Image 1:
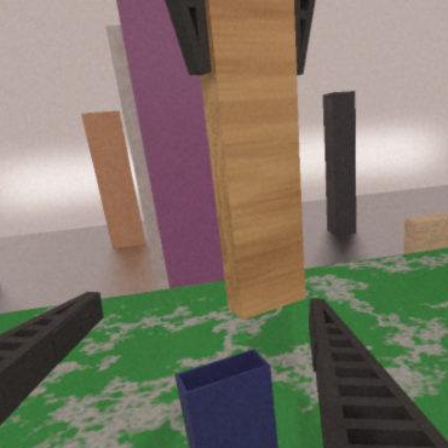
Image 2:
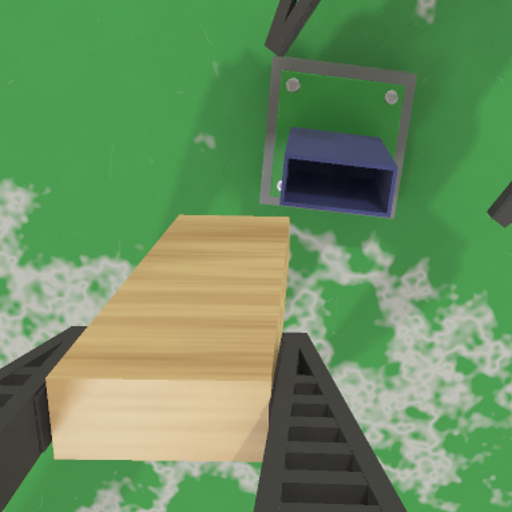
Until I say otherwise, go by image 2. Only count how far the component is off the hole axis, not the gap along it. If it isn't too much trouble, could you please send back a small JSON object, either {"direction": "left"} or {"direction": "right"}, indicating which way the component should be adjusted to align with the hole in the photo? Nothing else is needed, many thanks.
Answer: {"direction": "right"}

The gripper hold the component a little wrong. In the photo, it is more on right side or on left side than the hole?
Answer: Left side

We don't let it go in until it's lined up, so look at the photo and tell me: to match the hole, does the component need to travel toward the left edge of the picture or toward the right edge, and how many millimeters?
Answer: Toward the right edge, 35.3 mm

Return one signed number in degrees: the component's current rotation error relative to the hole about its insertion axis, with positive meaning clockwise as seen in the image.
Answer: -5

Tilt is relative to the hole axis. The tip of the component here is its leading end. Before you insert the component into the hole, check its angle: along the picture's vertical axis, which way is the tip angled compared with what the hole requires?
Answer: Down

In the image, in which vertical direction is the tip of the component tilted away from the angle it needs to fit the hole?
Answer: Down

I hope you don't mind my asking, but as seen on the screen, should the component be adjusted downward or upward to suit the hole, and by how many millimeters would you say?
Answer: Upward, 13.9 mm

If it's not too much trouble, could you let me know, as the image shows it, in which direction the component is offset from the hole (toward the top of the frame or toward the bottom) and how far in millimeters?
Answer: Toward the bottom of the frame, 13.9 mm

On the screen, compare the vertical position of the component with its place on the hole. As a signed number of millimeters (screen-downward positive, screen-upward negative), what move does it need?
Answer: -13.9 mm
